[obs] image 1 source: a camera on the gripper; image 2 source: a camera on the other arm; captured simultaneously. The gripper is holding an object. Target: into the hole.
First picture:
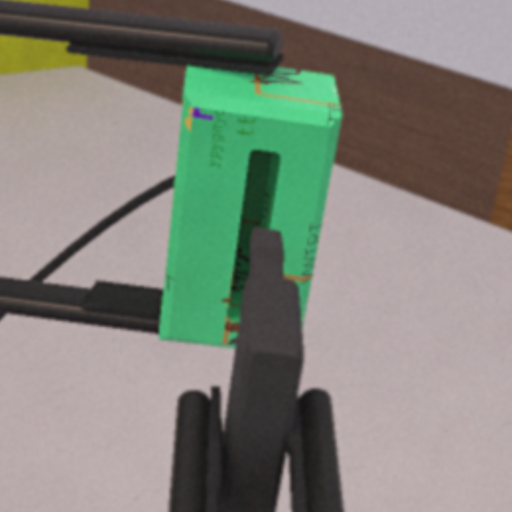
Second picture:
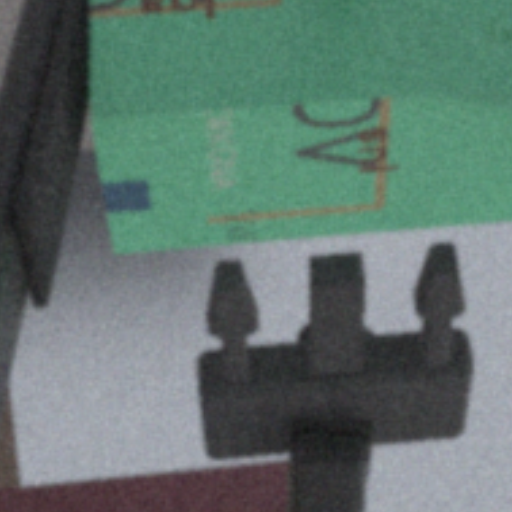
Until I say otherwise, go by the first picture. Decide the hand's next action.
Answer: It's lined up and straight, so push it straight in.
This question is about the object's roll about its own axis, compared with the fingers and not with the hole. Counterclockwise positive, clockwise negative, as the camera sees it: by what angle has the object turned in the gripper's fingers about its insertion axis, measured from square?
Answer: -8.5°
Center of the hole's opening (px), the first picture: (252, 240)
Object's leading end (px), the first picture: (254, 313)
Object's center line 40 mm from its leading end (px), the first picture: (255, 456)
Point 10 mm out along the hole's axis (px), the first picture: (253, 264)
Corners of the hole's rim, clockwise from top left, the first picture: (249, 148), (282, 152), (255, 323), (226, 320)
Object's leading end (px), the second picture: (337, 266)
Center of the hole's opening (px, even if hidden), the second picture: (339, 128)
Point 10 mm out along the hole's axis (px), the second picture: (338, 180)
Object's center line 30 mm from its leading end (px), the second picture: (335, 385)
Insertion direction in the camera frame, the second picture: [0.03, -0.66, -0.75]
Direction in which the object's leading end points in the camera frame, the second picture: [0.02, -0.66, -0.75]
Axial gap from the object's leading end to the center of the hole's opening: 28 mm
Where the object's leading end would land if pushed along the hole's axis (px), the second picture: (340, 127)
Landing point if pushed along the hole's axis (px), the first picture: (252, 239)
